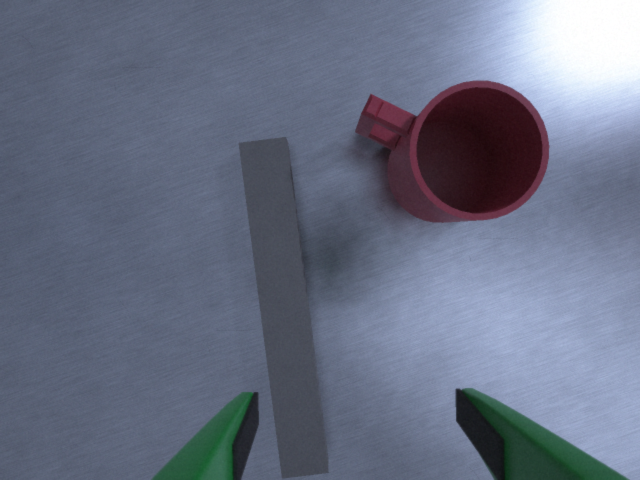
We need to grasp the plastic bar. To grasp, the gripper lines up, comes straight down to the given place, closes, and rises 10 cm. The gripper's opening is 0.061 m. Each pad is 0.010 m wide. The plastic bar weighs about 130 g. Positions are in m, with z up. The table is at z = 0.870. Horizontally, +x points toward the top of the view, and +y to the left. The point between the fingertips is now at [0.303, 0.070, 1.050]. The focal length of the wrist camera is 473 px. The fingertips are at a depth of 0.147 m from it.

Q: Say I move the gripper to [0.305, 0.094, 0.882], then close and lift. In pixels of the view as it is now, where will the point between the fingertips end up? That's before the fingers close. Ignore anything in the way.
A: [302, 309]

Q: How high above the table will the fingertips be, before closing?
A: 0.012 m

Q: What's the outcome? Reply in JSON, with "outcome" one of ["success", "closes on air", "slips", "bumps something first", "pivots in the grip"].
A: {"outcome": "success"}

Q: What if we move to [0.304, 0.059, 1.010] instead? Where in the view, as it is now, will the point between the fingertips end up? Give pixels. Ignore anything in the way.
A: [376, 365]

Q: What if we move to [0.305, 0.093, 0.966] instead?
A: [296, 338]

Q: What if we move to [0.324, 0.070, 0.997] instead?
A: [347, 309]

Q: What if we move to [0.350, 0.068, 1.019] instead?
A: [356, 250]
